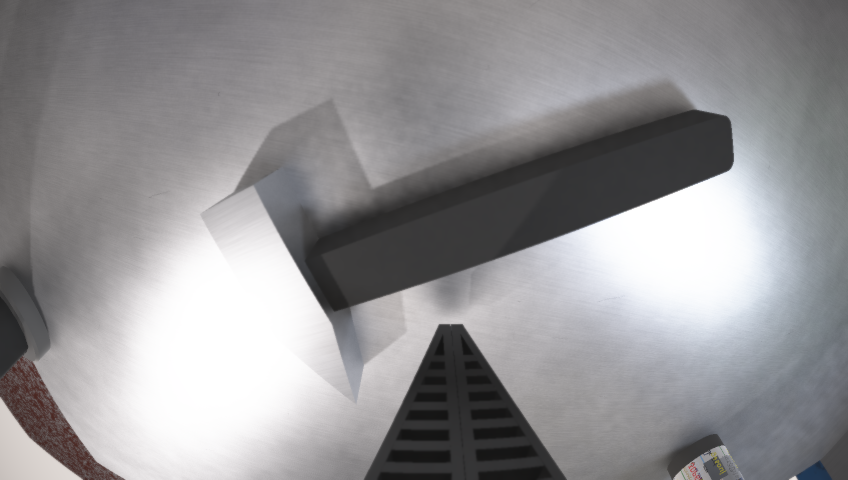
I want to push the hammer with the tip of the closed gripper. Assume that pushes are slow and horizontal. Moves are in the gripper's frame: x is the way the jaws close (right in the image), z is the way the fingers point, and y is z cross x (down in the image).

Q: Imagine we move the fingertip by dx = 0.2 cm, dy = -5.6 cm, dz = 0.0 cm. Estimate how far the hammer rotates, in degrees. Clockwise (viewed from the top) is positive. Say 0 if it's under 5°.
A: -25

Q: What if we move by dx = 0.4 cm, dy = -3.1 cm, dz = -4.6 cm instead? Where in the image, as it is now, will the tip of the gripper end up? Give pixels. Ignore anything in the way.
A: (482, 363)

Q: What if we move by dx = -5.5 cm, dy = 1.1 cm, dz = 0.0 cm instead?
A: (316, 355)

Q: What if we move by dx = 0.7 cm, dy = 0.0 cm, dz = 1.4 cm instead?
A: (464, 316)

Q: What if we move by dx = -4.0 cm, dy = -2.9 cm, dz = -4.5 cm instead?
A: (302, 361)

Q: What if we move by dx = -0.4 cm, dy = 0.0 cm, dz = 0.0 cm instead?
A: (440, 338)
